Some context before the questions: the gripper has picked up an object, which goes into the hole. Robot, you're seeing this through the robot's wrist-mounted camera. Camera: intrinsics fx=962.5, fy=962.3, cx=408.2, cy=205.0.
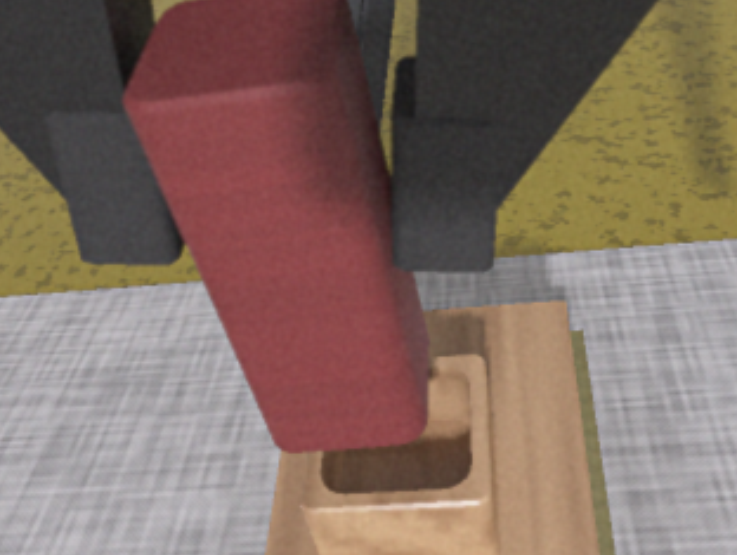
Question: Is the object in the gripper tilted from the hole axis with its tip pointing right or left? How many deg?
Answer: 2° right
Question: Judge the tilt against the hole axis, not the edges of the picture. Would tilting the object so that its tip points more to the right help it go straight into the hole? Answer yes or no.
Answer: no
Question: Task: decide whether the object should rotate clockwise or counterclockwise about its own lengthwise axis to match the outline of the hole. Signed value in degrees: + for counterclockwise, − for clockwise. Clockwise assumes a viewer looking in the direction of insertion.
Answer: 0
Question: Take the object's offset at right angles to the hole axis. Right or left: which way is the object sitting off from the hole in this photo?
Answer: left
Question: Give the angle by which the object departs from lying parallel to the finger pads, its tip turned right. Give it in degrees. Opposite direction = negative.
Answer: 10
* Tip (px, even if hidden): (354, 387)
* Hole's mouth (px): (397, 427)
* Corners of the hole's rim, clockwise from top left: (331, 373), (469, 365), (472, 487), (317, 495)
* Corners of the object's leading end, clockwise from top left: (293, 340), (425, 327), (423, 441), (275, 453)
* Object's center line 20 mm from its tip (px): (315, 271)
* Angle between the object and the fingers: 11°
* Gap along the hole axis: 9 mm
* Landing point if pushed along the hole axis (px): (366, 434)
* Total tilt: 2°
